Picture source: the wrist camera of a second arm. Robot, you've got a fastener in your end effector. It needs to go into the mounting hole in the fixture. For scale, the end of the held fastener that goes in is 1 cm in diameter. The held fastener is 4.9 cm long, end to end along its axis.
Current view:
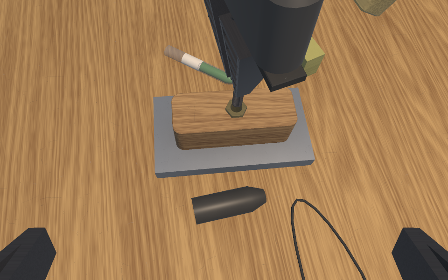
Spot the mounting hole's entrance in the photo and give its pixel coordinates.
x=236, y=107
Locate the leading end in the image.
x=237, y=103
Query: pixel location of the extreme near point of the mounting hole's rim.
x=235, y=112
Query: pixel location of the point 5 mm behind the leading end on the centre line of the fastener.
x=237, y=100
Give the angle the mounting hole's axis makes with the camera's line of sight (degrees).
31
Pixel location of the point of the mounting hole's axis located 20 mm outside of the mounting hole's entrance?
x=238, y=96
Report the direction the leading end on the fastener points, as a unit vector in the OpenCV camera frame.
[-0.05, 0.41, 0.91]
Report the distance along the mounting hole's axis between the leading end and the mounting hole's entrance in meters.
0.0079 m
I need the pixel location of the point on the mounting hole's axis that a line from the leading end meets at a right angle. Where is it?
x=237, y=103
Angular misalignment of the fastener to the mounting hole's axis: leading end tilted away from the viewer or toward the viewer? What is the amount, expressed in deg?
Can't tell exactly from this view: probably between 8° toward and 25° away. A closer look or another angle would help.
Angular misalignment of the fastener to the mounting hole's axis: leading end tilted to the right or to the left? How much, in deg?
Hard to tell from this view: probably between 24° left and 5° right. I'd look again from closer, or from another side.
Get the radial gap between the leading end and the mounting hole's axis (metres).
0.0000
